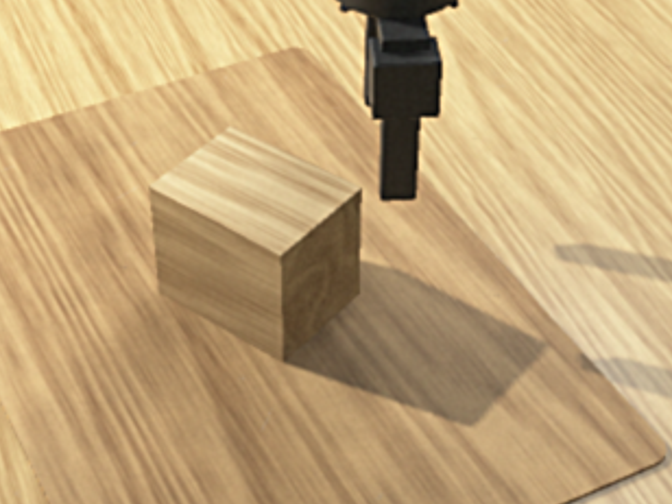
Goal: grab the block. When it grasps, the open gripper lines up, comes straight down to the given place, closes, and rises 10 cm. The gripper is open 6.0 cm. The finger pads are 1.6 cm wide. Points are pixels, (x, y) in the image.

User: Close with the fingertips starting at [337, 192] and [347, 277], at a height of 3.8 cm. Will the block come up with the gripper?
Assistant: No
